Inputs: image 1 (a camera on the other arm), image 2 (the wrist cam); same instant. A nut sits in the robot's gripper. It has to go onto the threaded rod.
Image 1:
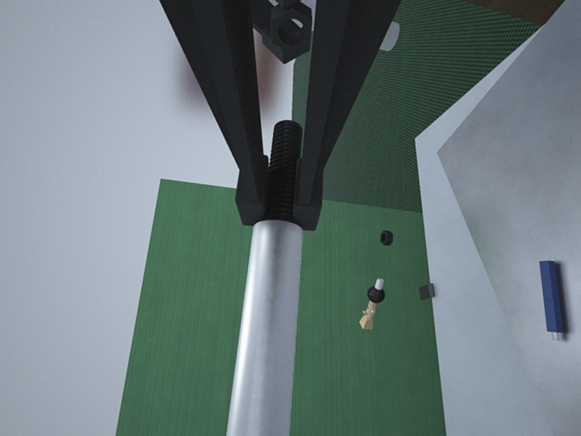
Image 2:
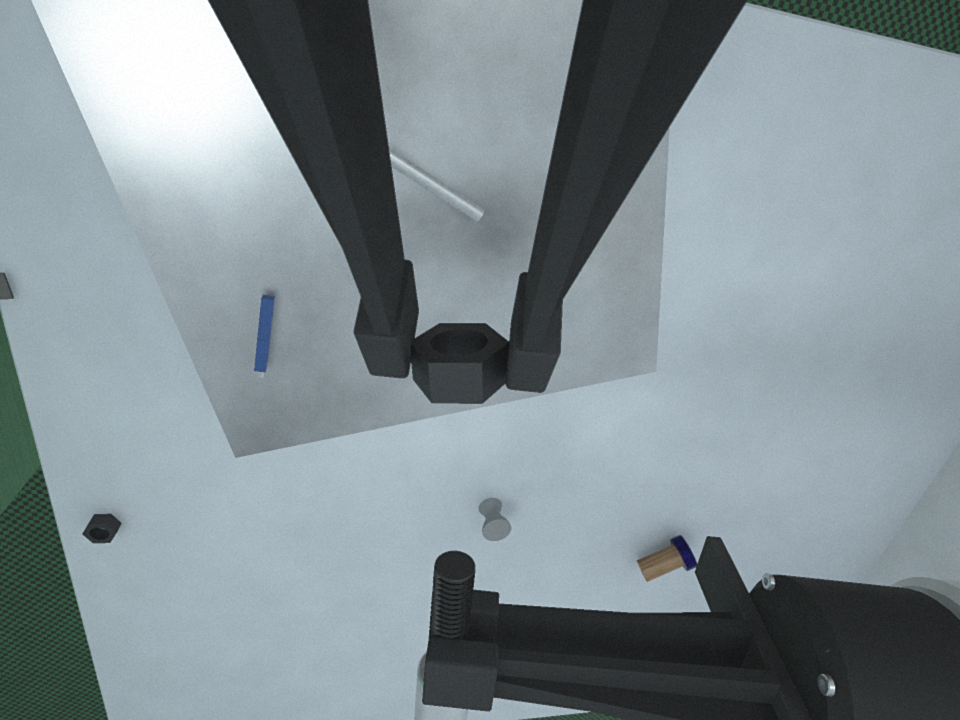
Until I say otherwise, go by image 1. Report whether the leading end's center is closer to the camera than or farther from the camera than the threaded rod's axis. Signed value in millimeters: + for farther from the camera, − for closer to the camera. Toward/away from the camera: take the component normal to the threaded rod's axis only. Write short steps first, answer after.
Image 1: leading end at (291, 32), threaded rod at (288, 128)
Image 2: leading end at (460, 381), threaded rod at (455, 564)
Let g be the gap along the axis, d the offset away from image 1's camera, and s the offset to the right in image 1
s ≈ -2.9 mm
In image 1 it looks 44.5 mm out along the axis: 0.79 g - 0.62 d - 0.01 s = 44.5
In image 2 it looks -2.7 mm across the axis (right is positive): -1.0 d - 0.05 s = -2.7
Solving: g = 58.5 mm, d = 2.8 mm
Answer: +2.8
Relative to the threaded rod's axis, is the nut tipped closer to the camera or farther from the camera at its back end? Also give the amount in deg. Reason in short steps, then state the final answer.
Leading end at (291, 32)
10 mm back along its center line: (291, 20)
If it were straight, that would be at (293, 18)
The difference has a component of 2.2 px farther from the camera
At about 1.92 px/mm, that's 2.2 / 1.92 = 1.1 mm
Its back end leans asin(1.1 / 10) = 6° that way, so its leading end points closer to the camera
Answer: 6° farther
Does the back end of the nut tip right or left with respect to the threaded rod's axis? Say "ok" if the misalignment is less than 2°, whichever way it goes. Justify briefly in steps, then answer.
Leading end at (291, 32)
10 mm back along its center line: (291, 20)
If it were straight, that would be at (293, 18)
The difference has a component of 1.5 px left
At about 2.04 px/mm, that's 1.5 / 2.04 = 0.7 mm
Its back end leans asin(0.7 / 10) = 4° that way, so its leading end points right
Answer: left
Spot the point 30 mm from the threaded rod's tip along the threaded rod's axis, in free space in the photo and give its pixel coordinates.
(293, 73)
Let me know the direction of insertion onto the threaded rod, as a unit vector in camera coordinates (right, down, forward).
[-0.08, 0.92, -0.39]
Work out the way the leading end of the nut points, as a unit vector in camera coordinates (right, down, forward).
[0.01, 0.87, -0.49]
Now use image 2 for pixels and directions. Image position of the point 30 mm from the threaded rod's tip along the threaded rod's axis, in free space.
(463, 476)
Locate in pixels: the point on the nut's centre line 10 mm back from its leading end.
(459, 342)
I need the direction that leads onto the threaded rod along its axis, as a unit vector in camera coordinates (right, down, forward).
[-0.09, 0.91, 0.41]
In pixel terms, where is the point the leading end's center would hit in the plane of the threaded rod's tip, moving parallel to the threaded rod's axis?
(444, 572)
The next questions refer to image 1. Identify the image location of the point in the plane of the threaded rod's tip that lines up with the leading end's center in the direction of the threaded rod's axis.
(280, 132)
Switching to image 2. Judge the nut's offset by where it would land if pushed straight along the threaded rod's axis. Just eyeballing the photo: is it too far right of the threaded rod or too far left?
It's too far left.
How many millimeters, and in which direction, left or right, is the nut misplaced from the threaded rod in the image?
2.8 mm, left
